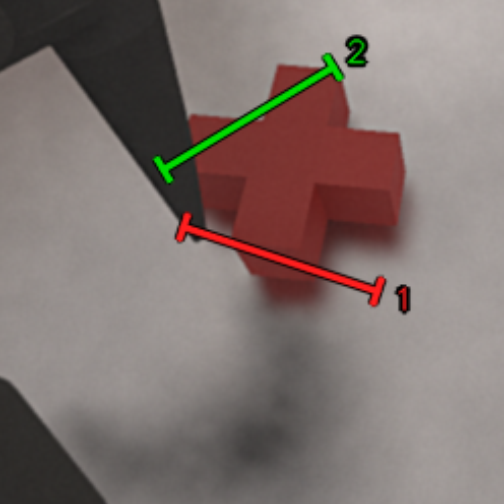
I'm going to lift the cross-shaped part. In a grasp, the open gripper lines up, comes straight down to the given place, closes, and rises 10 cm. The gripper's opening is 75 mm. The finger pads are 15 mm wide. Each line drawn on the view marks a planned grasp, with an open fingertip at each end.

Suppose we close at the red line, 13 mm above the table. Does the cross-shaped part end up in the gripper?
Yes.
